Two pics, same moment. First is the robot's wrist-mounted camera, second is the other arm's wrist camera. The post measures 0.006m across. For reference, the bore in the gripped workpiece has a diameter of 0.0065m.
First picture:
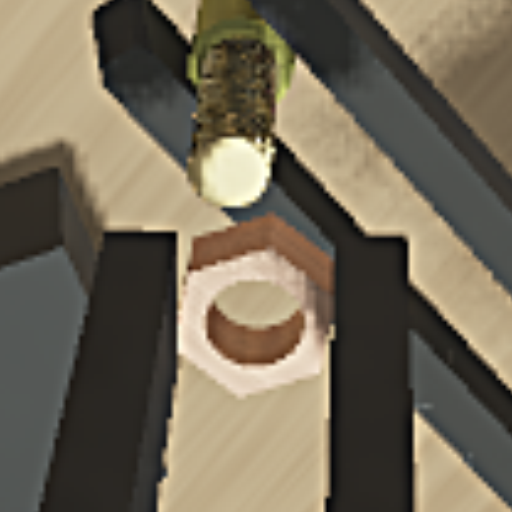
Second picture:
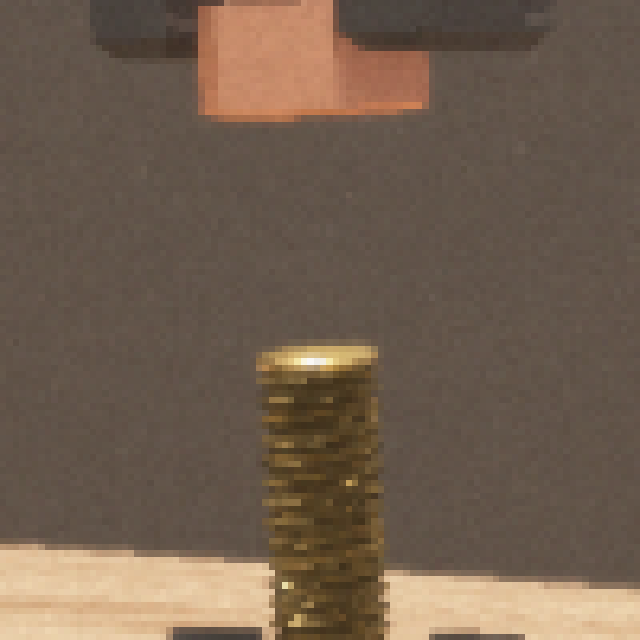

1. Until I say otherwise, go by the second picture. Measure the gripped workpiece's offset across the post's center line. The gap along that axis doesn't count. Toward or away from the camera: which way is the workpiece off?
Toward the camera
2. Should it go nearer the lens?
No
